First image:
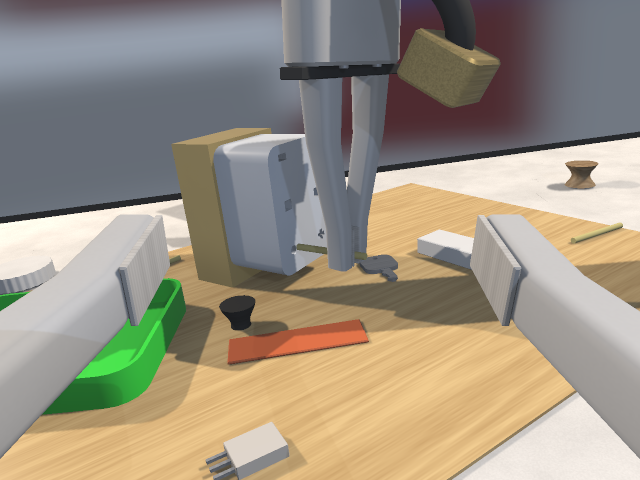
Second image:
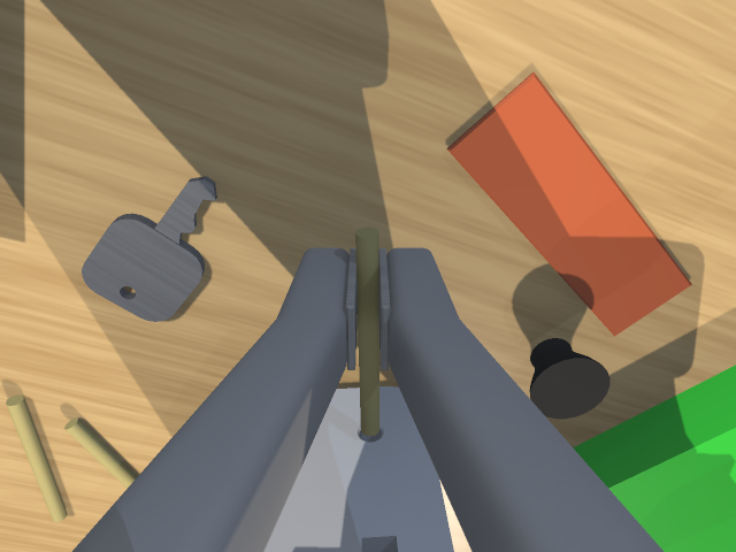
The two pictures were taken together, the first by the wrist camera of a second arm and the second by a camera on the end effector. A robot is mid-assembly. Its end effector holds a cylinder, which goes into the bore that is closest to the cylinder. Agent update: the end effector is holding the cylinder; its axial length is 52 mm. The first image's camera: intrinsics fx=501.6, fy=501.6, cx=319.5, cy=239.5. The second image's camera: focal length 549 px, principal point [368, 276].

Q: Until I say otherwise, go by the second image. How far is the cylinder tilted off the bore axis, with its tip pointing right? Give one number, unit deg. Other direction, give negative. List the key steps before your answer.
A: Tip at [370, 428]
50 mm back along its center line: [367, 240]
If it were straight, that would be at [364, 239]
The difference has a component of 3.1 px right
At about 5.28 px/mm, that's 3.1 / 5.28 = 0.6 mm
Its tail end leans asin(0.6 / 50) = 1° that way, so its tip points left
So: -1

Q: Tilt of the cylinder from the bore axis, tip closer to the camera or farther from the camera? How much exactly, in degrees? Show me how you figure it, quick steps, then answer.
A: Tip at [370, 428]
50 mm back along its center line: [367, 240]
If it were straight, that would be at [364, 239]
The difference has a component of 1.6 px closer to the camera
At about 2.37 px/mm, that's 1.6 / 2.37 = 0.7 mm
Its tail end leans asin(0.7 / 50) = 1° that way, so its tip points farther from the camera
So: Farther, 1 degree

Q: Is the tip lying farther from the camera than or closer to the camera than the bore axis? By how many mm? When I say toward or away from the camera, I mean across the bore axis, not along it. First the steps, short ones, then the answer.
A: The second image: tip at [370, 428], bore at [370, 431]
The first image: tip at [298, 246], bore at [294, 249]
Let g be the gap along the axis, d the offset away from the second image's camera, and s the offset to the right in the second image
s ≈ -0.1 mm
In the second image it looks 0.7 mm out along the axis: 0.69 g + 0.72 d = 0.7
In the first image it looks -2.6 mm across the axis (down is positive): 0.91 d + 0.41 s = -2.6
Solving: g = 3.9 mm, d = -2.8 mm
So: Closer, 2.8 mm

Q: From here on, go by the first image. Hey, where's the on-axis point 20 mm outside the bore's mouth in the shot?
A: [318, 253]

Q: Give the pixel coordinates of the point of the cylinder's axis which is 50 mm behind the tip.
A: [363, 256]

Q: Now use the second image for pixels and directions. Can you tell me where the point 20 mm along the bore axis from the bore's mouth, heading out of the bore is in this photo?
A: [368, 368]

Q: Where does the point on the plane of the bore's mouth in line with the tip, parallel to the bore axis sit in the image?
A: [370, 440]

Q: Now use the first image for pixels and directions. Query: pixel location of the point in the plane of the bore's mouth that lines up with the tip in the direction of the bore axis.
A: [293, 246]
